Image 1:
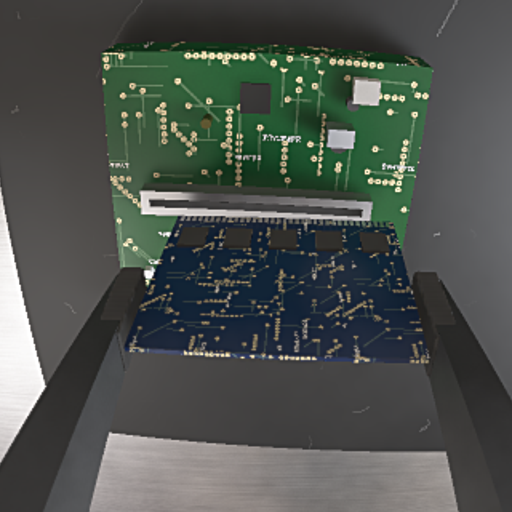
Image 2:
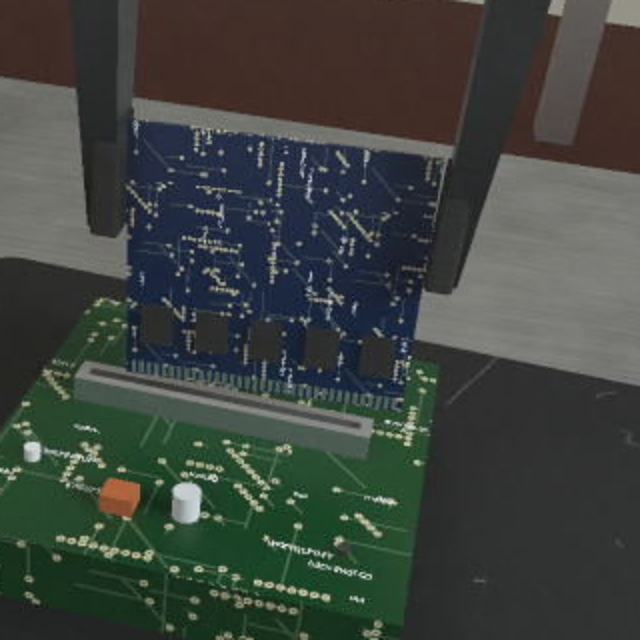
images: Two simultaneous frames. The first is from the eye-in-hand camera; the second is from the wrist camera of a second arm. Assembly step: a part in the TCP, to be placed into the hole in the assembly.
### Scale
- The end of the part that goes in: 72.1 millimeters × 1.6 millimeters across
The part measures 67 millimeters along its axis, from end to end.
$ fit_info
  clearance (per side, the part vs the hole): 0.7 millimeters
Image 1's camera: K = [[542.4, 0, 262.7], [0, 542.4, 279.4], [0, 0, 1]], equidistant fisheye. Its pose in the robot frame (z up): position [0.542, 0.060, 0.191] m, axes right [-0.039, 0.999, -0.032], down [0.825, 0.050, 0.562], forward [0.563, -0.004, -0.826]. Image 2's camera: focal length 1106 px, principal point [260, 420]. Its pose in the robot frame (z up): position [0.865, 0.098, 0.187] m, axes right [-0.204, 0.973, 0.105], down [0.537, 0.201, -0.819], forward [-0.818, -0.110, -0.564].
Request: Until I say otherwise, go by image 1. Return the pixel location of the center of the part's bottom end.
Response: [285, 219]

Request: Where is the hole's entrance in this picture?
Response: [255, 207]

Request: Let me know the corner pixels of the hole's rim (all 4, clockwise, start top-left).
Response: [149, 199], [362, 209], [361, 217], [149, 207]

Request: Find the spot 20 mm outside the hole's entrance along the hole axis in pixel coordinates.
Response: [252, 236]

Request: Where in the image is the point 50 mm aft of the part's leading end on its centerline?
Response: [278, 311]

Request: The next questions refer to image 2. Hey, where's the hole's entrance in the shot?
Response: [223, 398]

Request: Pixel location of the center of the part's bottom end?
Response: [262, 390]

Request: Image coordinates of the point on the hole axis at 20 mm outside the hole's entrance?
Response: [230, 332]

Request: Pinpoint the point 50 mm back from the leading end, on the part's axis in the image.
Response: [278, 210]

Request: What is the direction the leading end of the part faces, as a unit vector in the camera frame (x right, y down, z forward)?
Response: [-0.07, 0.83, 0.56]

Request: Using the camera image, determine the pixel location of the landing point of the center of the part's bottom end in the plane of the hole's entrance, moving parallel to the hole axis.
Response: [260, 408]

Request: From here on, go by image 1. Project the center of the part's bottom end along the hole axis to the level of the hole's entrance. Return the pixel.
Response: [285, 212]

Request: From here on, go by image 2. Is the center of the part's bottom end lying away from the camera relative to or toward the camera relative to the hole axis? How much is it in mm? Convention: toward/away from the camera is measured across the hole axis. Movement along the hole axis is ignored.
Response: Toward, 3 mm

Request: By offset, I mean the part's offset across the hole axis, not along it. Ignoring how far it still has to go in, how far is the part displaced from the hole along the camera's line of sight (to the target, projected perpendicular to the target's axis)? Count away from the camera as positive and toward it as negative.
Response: -3 mm

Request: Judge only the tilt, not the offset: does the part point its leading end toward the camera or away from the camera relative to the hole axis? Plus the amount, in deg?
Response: 0°

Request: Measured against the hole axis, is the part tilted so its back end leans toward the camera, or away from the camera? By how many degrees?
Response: 0°

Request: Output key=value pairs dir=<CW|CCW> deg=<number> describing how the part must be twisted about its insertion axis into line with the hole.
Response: dir=CW deg=2

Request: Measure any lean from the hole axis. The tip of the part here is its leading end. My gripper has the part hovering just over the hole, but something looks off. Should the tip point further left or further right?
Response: Further left.

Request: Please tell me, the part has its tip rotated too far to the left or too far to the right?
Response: Too far to the right.

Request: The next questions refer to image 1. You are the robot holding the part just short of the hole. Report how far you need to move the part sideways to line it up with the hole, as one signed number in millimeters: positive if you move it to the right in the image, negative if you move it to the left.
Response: -10 mm
